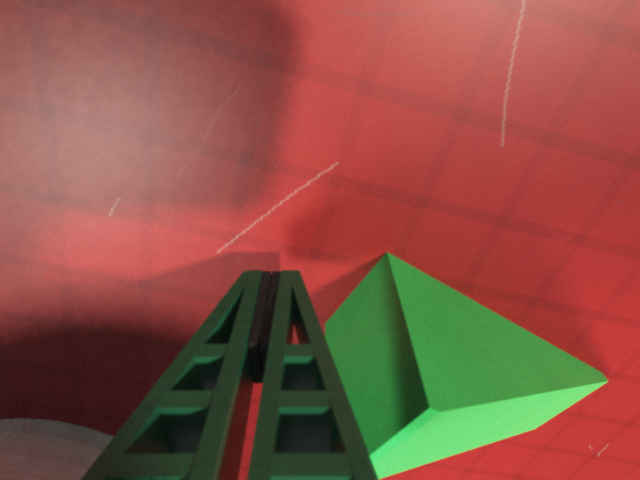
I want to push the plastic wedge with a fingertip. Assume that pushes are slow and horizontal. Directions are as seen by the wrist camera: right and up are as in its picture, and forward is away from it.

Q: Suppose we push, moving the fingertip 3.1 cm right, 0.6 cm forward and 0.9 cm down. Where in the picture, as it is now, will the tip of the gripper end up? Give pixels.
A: (412, 324)

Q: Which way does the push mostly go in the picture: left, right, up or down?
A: right

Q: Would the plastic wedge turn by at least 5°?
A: Yes.
